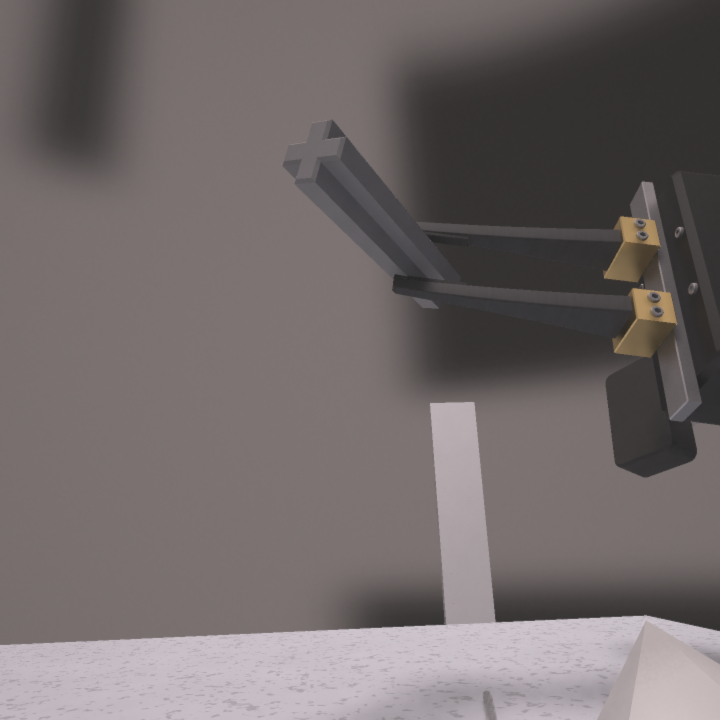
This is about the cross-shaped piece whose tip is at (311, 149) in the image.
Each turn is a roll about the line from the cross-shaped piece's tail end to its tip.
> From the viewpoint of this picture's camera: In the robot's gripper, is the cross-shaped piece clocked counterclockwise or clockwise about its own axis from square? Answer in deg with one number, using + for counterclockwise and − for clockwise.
-15
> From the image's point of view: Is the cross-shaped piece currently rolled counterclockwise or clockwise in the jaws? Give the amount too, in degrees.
Clockwise, 15°
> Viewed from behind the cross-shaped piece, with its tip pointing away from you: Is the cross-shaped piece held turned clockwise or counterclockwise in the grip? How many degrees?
Counterclockwise, 15°
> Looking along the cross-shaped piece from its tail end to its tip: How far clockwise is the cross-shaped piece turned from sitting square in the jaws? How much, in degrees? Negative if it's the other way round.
-15
